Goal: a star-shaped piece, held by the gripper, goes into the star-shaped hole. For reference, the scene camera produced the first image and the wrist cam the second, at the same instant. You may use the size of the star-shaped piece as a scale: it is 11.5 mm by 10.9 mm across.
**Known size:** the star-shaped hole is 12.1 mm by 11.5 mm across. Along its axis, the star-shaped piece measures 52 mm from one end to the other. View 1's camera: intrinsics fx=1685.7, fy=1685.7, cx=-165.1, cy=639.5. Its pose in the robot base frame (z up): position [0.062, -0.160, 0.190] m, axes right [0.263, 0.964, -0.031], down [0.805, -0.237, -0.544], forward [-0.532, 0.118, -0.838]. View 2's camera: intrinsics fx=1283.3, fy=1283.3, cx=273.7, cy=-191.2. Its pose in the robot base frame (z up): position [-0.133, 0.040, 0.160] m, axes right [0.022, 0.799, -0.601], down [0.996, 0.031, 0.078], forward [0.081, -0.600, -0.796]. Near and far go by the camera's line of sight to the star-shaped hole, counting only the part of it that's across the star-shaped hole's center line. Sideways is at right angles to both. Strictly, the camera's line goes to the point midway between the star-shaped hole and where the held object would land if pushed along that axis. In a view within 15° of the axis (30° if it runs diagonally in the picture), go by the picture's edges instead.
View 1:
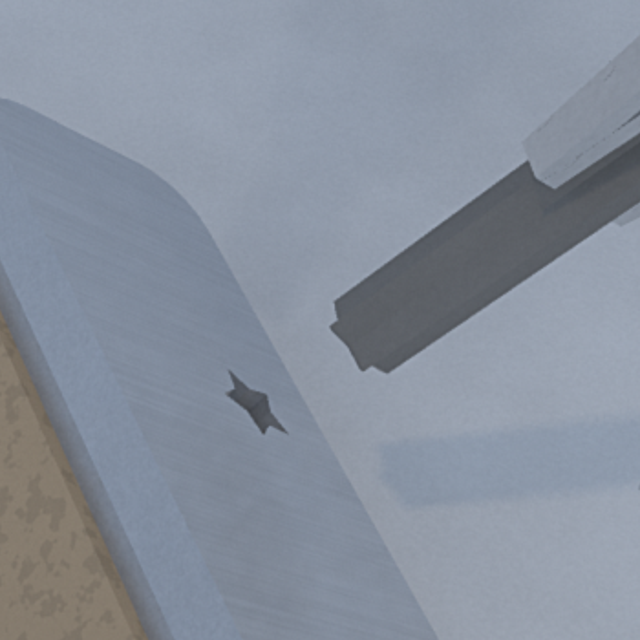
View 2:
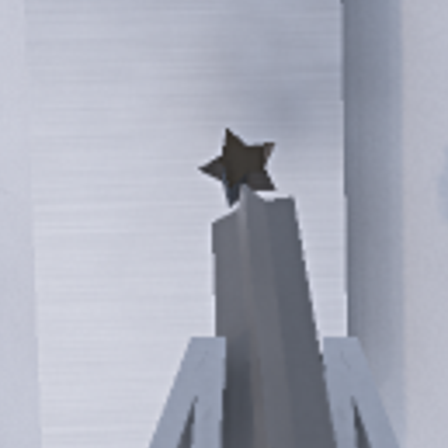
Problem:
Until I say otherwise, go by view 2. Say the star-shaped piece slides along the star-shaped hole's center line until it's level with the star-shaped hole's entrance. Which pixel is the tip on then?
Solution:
x=254, y=179

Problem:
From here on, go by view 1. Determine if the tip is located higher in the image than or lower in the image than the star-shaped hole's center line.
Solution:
lower

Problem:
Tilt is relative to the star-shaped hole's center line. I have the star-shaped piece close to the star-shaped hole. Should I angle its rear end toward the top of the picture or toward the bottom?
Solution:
Top

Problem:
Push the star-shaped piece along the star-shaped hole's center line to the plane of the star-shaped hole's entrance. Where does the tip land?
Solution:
x=268, y=418

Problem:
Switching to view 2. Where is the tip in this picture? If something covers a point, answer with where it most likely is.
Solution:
x=256, y=220

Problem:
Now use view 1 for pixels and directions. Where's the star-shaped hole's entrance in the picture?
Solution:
x=254, y=405

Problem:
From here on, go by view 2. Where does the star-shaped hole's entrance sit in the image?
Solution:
x=241, y=167

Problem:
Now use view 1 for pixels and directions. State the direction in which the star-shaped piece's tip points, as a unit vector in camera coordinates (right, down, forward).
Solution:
[-0.63, 0.47, 0.61]

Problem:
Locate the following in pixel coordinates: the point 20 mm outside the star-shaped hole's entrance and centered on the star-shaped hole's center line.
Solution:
x=370, y=300

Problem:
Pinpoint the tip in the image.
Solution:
x=353, y=342

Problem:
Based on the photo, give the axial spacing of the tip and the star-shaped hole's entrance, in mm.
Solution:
14.8 mm

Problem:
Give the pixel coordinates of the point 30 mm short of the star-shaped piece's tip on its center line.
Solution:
x=567, y=192

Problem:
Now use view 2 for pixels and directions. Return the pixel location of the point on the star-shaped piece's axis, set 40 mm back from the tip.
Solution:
x=278, y=416

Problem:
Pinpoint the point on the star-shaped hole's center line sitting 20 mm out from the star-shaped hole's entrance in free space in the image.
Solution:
x=242, y=223

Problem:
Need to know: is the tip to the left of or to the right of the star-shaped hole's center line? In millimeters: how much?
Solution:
right, 1.9 mm

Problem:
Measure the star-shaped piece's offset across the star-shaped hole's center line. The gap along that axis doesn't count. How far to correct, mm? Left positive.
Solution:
1.9 mm

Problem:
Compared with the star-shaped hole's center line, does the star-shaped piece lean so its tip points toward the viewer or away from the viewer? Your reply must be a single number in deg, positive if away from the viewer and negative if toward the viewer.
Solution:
-6.6

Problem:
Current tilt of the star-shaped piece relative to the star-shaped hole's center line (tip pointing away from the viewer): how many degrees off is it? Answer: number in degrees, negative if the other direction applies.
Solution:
-6.6
